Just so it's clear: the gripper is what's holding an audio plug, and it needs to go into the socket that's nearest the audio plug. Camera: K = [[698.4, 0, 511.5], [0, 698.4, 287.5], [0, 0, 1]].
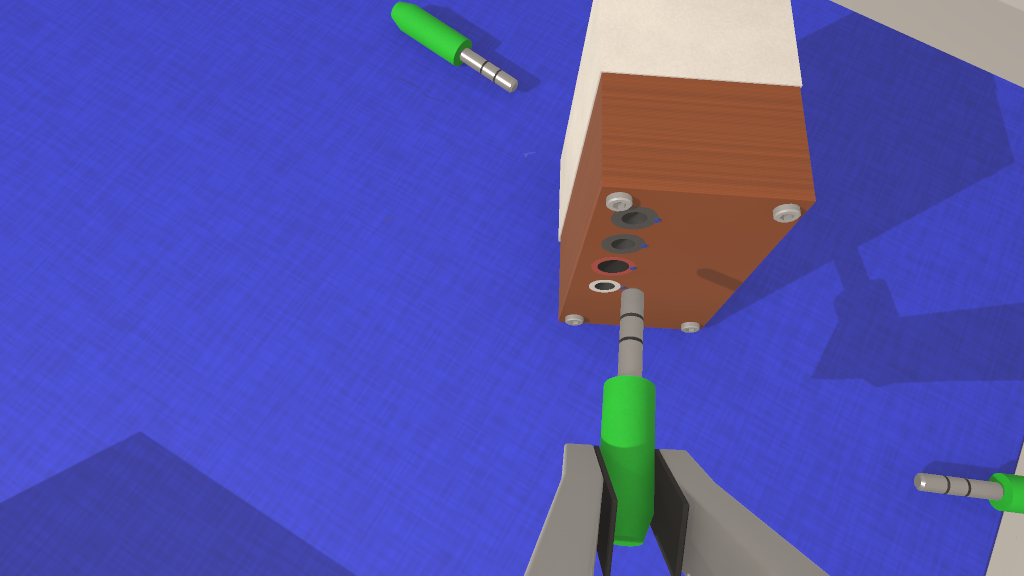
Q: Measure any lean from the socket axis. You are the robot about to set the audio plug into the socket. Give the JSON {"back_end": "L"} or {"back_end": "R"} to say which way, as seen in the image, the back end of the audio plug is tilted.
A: {"back_end": "L"}
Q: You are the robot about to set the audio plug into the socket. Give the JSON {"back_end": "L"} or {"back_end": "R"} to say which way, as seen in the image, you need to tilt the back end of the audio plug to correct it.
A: {"back_end": "R"}
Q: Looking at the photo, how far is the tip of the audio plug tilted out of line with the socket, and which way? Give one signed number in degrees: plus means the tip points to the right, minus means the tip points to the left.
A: 3°
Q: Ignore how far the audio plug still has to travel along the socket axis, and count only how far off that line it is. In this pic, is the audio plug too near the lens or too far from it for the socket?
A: Too near
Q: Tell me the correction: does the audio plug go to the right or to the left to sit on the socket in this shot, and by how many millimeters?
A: To the left, 3 millimeters
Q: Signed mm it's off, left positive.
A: -3 mm
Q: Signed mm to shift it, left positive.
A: 3 mm
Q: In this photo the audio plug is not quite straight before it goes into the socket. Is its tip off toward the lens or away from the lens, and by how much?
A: Away from the lens, 11°
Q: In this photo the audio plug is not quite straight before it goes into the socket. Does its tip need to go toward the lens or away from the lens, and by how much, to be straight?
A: Toward the lens, 11°
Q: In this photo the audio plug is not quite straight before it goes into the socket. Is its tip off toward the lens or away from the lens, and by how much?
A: Away from the lens, 11°
